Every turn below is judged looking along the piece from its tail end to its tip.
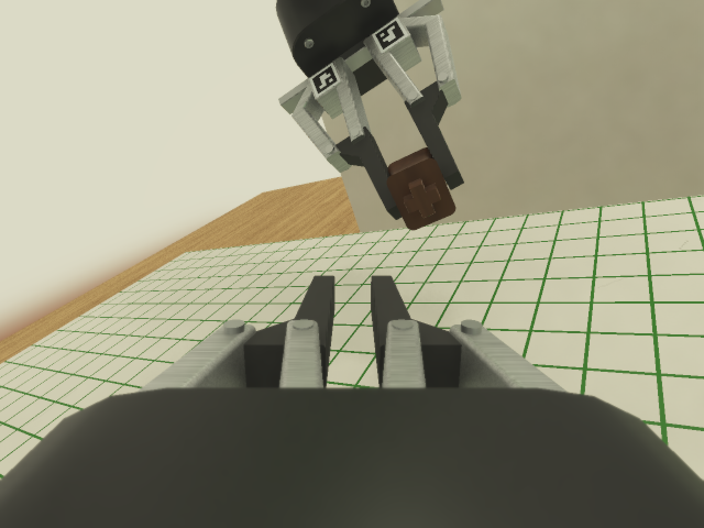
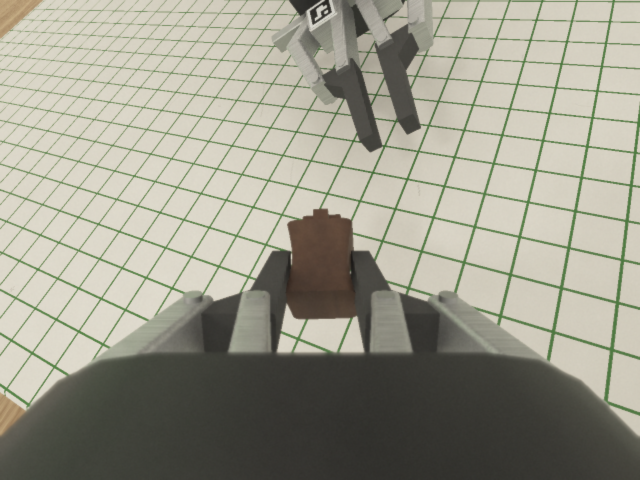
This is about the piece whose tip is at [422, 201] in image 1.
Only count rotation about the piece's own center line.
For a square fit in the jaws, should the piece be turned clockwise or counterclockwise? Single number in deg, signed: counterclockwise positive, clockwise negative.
-6
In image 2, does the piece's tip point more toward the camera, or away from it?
away
